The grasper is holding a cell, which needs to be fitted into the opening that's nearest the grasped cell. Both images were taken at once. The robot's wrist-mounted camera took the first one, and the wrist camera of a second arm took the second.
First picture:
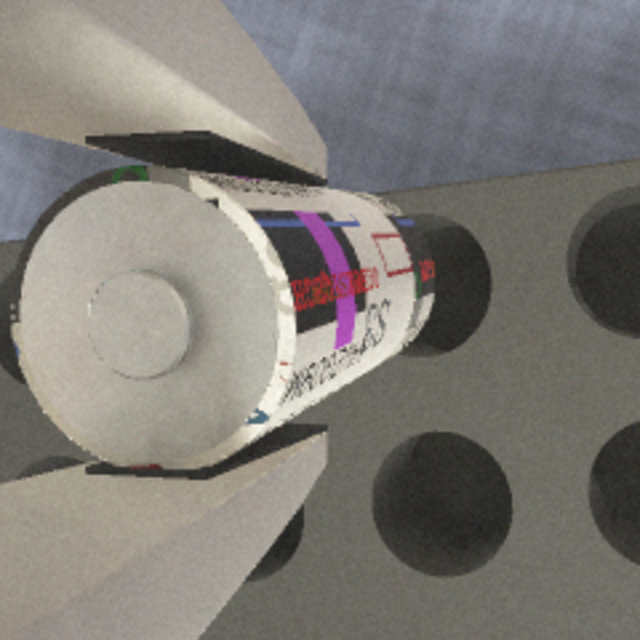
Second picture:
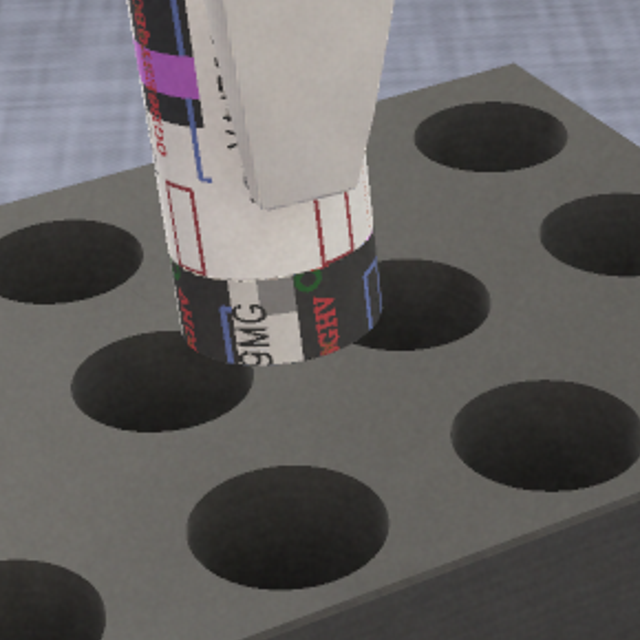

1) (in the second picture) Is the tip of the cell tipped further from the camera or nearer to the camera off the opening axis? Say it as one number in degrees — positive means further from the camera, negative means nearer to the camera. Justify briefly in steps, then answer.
Tip at [282, 319]
10 mm back along its center line: [272, 248]
If it were straight, that would be at [277, 251]
The difference has a component of 3.6 px further from the camera
At about 3.97 px/mm, that's 3.6 / 3.97 = 0.9 mm
Its back end leans asin(0.9 / 10) = 5° that way, so its tip points nearer to the camera
So: -5
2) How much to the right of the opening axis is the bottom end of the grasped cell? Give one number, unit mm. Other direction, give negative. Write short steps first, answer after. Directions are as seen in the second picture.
Tip at [282, 319], opening at [287, 525]
Gap along the axis ≈ 33.1 mm
Pushed straight in, it lands at [294, 523]
Its miss has a component of 7.6 px to the right
Scale that way ≈ 7.24 px/mm
Offset = 7.6 / 7.24 = 1.0 mm
So: +1.0
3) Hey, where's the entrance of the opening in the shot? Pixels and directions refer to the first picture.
[420, 285]
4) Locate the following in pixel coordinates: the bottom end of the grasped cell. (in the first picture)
[351, 279]
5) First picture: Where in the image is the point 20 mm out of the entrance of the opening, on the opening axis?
[386, 282]
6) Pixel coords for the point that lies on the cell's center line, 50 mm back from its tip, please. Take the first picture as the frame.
[145, 324]
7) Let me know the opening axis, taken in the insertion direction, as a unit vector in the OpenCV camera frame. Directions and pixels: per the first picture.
[0.19, 0.00, 0.98]
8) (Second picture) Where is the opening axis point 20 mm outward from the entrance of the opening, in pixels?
[279, 405]
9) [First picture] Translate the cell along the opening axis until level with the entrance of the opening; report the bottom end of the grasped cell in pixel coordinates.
[414, 285]
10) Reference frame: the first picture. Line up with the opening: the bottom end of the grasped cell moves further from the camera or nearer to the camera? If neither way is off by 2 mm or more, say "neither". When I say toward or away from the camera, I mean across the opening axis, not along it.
neither
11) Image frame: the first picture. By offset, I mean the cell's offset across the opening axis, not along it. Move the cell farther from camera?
No
